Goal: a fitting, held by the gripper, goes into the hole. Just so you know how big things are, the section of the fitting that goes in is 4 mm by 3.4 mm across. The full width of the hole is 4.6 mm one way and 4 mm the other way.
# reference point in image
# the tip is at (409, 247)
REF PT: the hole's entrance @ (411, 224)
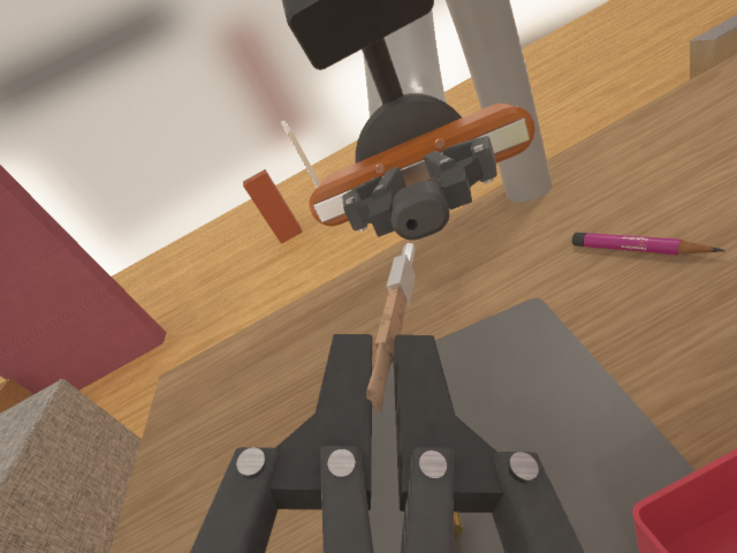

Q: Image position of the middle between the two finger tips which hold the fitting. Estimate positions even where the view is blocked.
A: (383, 347)

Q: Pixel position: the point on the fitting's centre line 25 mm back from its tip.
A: (399, 288)

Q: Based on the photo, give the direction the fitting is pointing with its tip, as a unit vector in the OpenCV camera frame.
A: [0.19, -0.52, 0.83]

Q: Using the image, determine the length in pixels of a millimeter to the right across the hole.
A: 2.8

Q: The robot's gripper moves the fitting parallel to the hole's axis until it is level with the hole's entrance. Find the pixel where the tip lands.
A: (409, 233)

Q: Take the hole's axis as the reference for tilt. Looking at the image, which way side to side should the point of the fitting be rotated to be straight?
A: Left

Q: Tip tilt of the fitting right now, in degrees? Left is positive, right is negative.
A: -7°

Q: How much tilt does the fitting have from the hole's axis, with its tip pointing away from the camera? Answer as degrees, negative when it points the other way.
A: -5

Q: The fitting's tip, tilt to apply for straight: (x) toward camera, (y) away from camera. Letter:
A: y

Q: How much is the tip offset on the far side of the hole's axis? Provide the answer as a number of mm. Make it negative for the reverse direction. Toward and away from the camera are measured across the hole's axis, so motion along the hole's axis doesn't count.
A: 3.3

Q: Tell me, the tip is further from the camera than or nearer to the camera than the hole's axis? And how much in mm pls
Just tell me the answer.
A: 3.3 mm further

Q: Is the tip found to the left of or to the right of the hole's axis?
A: Left

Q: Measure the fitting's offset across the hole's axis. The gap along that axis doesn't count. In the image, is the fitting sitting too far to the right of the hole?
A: No

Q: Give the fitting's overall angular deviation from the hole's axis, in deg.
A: 9
